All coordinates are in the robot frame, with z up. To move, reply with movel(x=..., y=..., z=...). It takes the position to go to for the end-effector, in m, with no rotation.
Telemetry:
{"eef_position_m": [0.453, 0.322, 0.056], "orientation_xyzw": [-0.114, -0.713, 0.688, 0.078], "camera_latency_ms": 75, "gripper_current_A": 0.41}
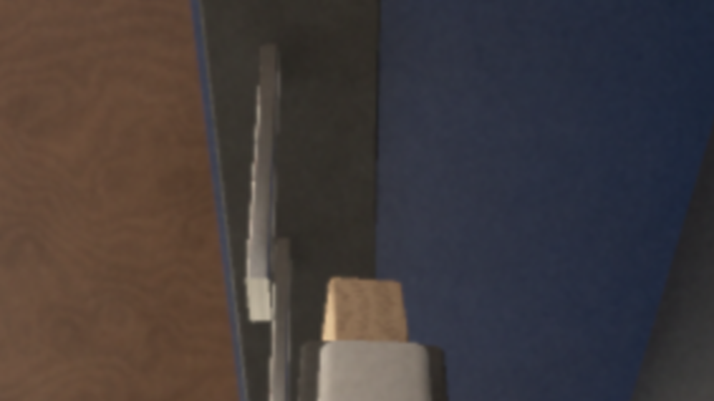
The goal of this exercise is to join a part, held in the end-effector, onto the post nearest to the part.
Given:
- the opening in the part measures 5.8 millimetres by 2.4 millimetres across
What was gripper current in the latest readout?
0.41 A
